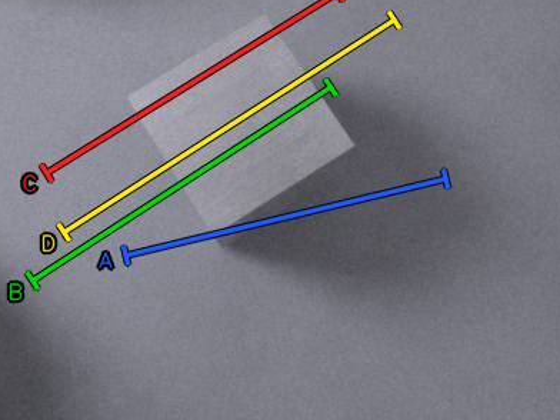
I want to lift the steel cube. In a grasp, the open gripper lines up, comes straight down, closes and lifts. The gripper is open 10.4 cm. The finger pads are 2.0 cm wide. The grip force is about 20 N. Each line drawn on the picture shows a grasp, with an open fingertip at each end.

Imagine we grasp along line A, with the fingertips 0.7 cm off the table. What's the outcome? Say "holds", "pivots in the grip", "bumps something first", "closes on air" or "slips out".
slips out
